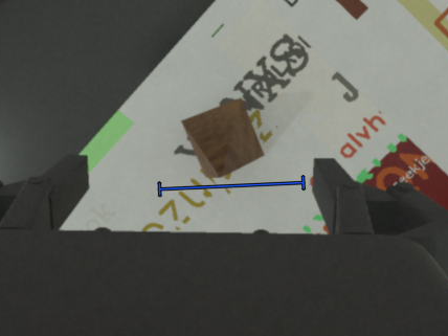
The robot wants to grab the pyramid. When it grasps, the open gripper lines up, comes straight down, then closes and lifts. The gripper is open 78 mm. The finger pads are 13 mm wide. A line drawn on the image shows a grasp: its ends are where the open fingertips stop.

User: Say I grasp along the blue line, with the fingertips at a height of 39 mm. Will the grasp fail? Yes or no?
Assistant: Yes
